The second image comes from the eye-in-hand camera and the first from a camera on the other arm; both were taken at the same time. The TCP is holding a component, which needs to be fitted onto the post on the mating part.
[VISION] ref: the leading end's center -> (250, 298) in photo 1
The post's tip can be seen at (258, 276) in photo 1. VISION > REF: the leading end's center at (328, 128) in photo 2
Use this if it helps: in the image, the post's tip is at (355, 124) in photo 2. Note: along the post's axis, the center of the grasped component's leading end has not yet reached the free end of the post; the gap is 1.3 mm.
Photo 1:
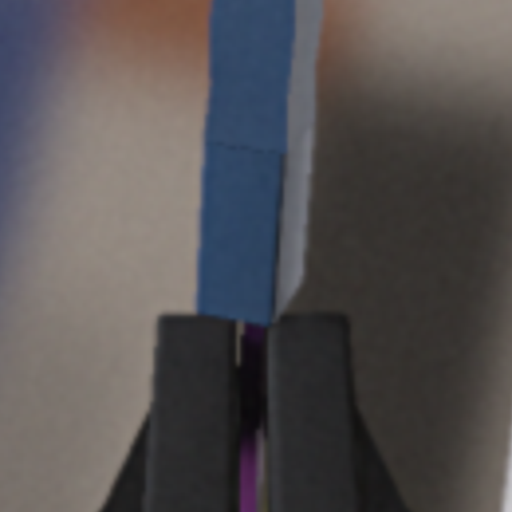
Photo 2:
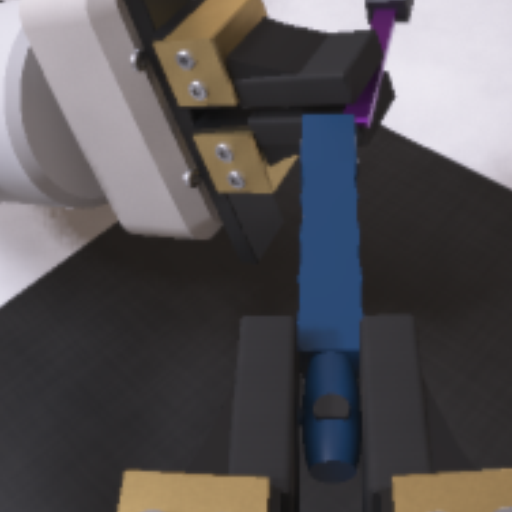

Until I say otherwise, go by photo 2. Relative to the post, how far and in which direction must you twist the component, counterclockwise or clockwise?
Twist it 8° counterclockwise.
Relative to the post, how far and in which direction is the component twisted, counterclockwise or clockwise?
It's twisted 8° clockwise.
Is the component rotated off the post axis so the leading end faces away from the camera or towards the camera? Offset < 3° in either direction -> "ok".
Away
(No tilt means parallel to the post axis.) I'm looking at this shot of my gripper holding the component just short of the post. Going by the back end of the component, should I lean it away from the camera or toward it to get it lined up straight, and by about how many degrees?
Away from the camera, 4°
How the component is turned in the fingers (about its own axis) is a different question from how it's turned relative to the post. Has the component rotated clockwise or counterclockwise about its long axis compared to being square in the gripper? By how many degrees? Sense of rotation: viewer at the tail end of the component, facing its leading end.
0°
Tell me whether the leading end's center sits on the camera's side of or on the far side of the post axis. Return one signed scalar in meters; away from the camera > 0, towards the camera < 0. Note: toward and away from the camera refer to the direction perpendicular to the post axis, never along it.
+0.002
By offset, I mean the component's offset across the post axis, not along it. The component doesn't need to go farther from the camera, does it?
No, it doesn't.
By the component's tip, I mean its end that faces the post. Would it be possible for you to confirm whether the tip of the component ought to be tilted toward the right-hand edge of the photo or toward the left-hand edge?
It ought to be tilted toward the right-hand edge.
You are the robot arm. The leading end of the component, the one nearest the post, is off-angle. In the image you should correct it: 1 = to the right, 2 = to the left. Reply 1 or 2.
1
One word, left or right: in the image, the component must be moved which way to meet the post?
right
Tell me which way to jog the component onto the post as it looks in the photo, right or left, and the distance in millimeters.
Right, 5 millimeters
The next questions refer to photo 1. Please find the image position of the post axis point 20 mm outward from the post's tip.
(265, 90)
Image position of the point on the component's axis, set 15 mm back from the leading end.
(259, 143)
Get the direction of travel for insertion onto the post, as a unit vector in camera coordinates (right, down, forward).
[-0.04, 0.94, 0.34]
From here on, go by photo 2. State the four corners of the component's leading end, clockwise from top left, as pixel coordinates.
(302, 113), (355, 113), (354, 142), (303, 142)
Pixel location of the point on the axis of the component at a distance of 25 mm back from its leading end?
(329, 207)
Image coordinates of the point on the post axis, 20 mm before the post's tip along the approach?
(338, 187)
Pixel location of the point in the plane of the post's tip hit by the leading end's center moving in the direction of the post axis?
(330, 124)
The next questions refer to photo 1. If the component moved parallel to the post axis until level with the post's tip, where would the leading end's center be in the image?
(249, 309)
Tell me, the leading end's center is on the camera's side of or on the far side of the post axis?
Camera's side
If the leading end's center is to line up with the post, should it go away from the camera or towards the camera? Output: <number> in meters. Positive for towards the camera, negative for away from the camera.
-0.005
